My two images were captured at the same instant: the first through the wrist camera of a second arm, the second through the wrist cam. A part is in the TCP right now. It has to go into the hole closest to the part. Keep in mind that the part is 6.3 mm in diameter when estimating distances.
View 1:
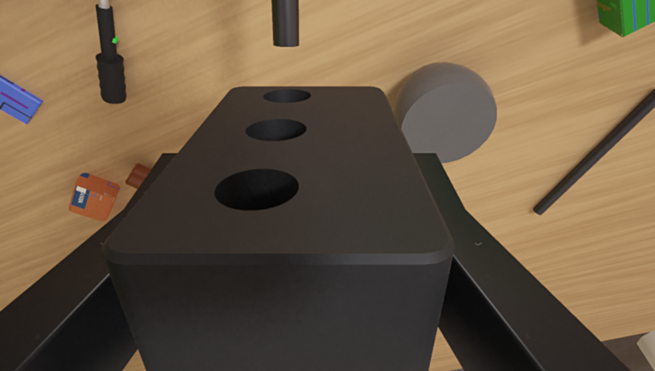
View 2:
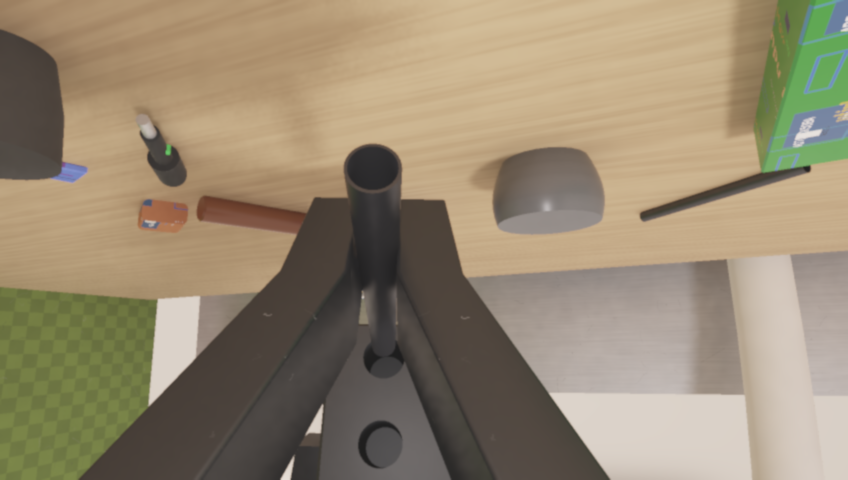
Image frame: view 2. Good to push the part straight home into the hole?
Yes. It's lined up and straight, so slide it straight in.
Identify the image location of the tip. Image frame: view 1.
(286, 44)
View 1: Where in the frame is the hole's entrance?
(287, 95)
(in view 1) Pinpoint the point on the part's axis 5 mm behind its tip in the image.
(285, 22)
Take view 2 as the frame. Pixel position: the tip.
(383, 345)
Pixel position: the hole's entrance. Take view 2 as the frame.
(384, 357)
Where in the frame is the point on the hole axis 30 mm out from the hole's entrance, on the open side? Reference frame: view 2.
(378, 331)
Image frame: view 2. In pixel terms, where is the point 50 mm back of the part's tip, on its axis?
(379, 282)
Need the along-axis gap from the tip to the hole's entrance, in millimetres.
12.0 mm
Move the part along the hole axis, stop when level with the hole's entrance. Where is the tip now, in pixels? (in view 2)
(385, 354)
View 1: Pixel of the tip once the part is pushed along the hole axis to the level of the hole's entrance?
(288, 94)
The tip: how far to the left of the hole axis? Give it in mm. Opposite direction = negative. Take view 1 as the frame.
-0.4
